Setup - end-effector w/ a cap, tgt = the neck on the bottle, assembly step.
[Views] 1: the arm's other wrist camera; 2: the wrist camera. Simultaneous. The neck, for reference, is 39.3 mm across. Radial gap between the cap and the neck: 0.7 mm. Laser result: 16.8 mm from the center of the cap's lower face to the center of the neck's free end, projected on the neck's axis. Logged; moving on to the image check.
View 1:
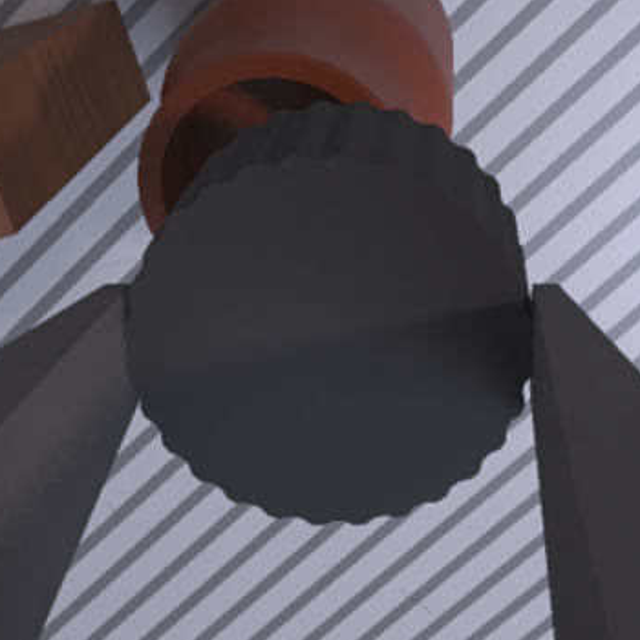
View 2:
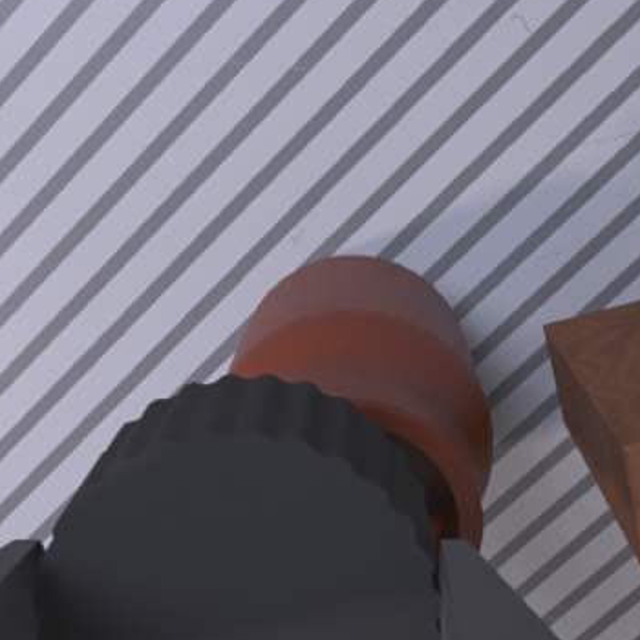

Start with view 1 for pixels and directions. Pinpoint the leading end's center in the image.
(347, 271)
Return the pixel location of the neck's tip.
(275, 188)
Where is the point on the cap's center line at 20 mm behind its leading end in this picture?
(331, 341)
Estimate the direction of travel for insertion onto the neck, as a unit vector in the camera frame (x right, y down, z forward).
[0.00, -0.32, 0.95]
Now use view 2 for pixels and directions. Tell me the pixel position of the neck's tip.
(348, 530)
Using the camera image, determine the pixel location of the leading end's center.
(256, 542)
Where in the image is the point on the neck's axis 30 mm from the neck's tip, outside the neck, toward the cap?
(344, 629)
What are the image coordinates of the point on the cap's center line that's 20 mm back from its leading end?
(240, 614)
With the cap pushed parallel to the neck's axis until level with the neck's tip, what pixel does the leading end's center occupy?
(267, 495)
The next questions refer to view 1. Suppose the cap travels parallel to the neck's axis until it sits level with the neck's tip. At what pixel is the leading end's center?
(358, 224)
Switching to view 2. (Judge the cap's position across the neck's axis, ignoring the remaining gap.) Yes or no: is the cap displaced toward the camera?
Yes
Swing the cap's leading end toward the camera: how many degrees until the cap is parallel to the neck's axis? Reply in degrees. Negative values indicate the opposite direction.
0
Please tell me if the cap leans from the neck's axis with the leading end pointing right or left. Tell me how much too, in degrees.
0°
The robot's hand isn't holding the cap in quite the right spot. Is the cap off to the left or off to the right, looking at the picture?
It's off to the left.
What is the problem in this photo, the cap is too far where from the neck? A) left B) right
A
